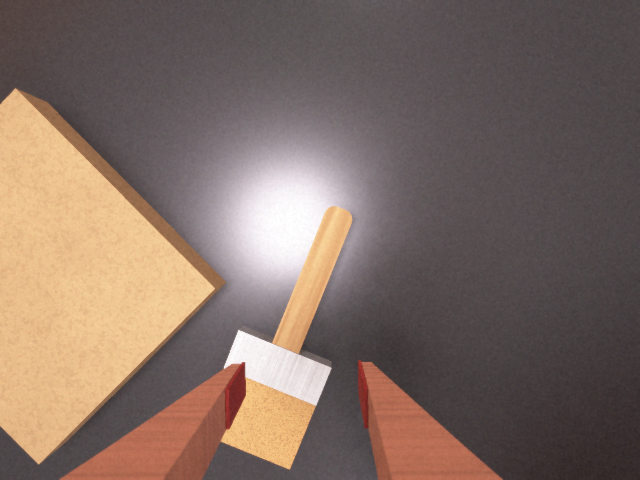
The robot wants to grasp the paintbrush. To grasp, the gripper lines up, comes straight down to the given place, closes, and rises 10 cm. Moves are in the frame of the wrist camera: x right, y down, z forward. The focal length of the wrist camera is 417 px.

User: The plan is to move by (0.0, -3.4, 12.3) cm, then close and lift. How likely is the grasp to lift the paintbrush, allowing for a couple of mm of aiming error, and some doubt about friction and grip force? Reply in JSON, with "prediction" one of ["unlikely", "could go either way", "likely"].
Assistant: {"prediction": "could go either way"}

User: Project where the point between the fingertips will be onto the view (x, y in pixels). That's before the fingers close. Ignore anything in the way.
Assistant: (310, 262)
